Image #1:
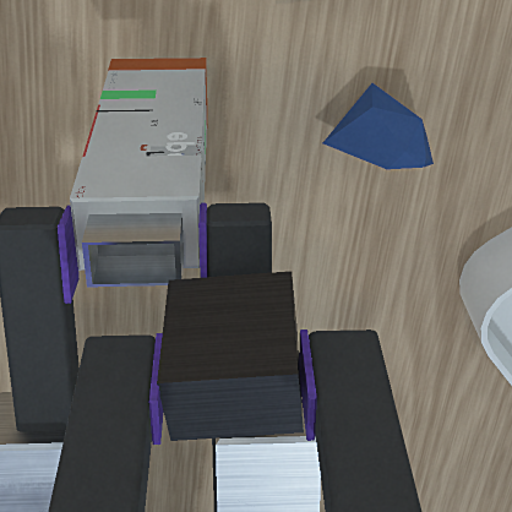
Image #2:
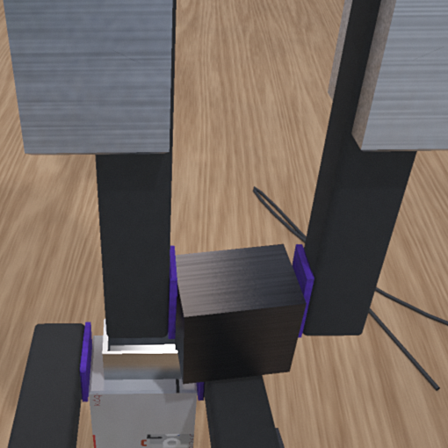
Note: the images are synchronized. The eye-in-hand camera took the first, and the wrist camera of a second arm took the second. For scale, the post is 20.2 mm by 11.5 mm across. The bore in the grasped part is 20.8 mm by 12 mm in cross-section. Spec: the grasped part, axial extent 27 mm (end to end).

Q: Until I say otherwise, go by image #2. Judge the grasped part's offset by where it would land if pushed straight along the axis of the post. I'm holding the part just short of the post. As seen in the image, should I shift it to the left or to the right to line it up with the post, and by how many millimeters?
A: To the left, 21.9 mm
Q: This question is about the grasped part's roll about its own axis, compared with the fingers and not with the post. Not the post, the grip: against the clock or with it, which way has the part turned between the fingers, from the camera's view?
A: against
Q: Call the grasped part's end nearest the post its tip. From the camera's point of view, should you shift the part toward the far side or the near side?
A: The far side
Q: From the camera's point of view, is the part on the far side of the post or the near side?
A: The near side
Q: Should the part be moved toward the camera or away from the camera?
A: away from the camera
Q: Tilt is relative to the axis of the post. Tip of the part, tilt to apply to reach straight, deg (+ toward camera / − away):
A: 7°
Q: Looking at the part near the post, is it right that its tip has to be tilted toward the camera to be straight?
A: Yes
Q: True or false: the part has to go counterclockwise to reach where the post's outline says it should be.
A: False.
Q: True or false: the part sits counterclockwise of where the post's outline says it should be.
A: True.
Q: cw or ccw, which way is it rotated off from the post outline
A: ccw
